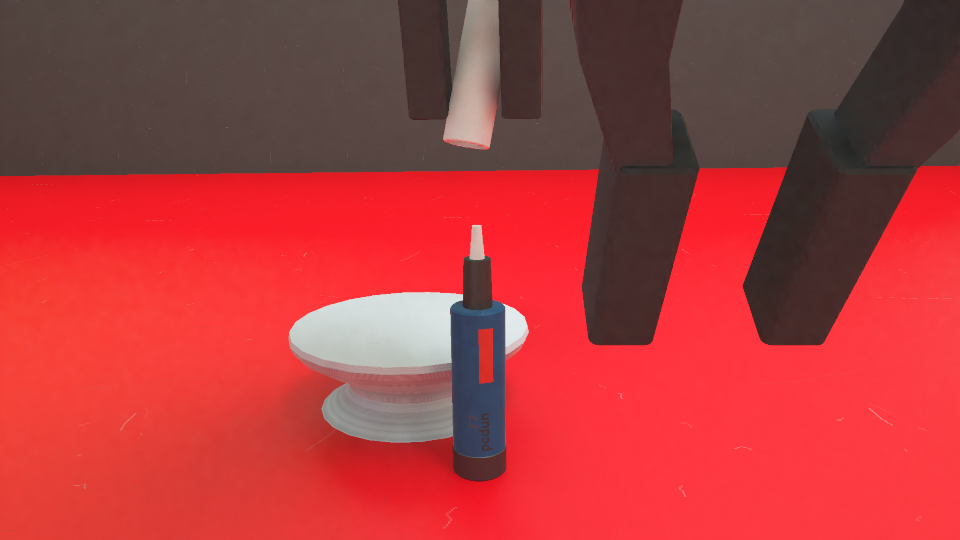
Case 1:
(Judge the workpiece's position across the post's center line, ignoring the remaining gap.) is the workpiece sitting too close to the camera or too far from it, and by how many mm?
too close to the camera, 18.5 mm

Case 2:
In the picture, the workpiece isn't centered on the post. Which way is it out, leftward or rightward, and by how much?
Leftward, 2.5 mm

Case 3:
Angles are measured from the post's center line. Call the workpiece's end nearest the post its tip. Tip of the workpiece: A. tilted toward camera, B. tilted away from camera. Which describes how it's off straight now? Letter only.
A

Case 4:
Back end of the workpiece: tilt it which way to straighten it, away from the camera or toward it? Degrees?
Toward the camera, 11°

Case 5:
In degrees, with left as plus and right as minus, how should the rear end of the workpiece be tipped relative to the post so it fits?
+11°

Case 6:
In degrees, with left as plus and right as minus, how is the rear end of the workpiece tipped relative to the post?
-11°
